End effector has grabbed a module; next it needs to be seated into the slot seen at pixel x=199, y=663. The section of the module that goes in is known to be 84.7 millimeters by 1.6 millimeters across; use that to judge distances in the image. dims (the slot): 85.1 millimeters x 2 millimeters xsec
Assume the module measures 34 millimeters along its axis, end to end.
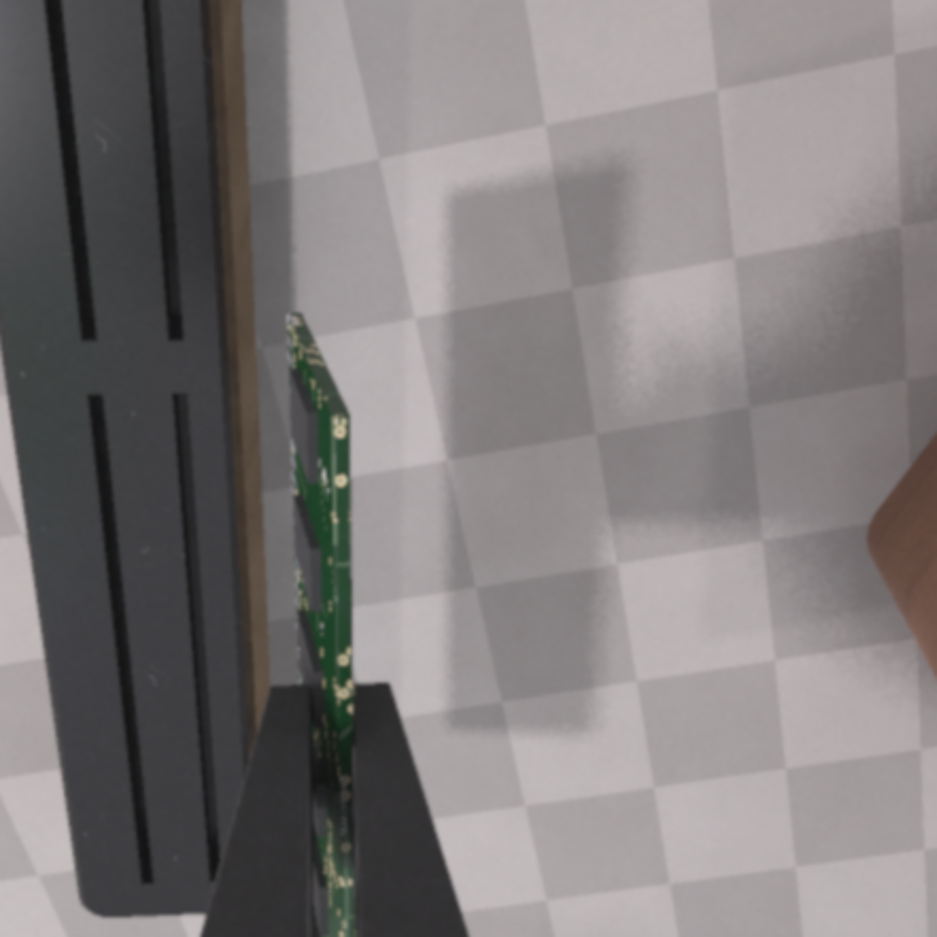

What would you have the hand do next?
Swing the module's tail end 7.4 degrees to the left and 4.3 degrees away from the viewer, pivoting on its leading end. Move the module 14 mm to the left and 21 mm away from the viewer. Then push it straight in.
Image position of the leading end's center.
(303, 650)
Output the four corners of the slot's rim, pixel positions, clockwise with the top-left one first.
(172, 404), (188, 404), (221, 873), (208, 874)
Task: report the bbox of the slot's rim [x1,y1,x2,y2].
[172, 404, 221, 874]
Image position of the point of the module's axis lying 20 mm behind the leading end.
(327, 740)
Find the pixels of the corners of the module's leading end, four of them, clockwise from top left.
(287, 330), (301, 329), (317, 906), (305, 908)
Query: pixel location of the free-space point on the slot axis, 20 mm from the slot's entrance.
(187, 748)
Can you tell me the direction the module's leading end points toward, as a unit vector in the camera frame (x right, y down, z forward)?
[-0.23, -0.42, 0.88]
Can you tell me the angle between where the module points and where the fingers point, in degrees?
7.9
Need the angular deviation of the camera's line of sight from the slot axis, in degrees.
34.4
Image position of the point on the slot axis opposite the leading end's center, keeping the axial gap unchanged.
(183, 779)
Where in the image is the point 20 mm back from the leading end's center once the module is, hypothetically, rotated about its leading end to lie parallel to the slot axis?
(302, 751)
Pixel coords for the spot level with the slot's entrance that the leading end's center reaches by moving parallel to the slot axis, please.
(305, 546)
